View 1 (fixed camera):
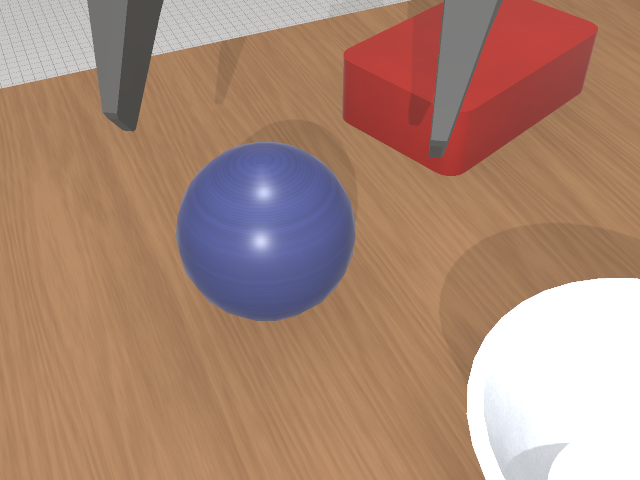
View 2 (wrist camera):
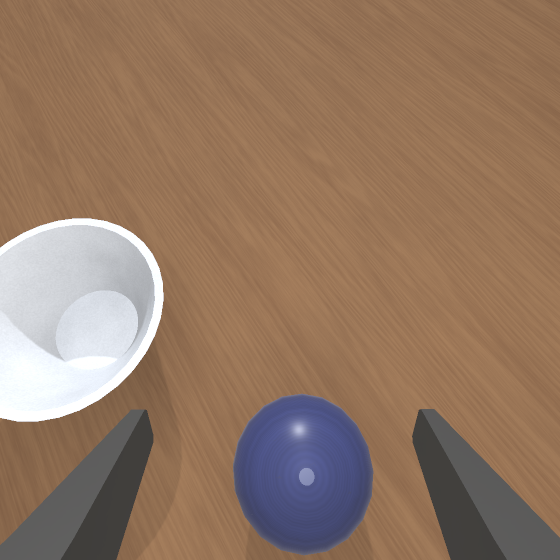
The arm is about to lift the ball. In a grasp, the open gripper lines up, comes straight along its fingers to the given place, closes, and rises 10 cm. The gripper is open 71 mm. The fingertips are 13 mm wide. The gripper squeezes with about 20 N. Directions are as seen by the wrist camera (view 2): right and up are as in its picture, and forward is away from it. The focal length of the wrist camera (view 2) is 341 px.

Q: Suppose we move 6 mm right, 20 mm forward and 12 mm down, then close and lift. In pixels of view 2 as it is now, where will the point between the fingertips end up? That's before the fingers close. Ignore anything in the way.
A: (301, 433)

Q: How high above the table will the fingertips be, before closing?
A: 45 mm

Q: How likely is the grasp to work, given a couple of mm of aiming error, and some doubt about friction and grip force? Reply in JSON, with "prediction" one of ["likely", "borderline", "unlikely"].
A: {"prediction": "unlikely"}

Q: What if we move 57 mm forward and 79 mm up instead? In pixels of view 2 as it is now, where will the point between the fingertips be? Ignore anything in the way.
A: (281, 186)

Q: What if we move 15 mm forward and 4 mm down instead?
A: (282, 415)

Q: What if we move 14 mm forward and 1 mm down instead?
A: (282, 407)
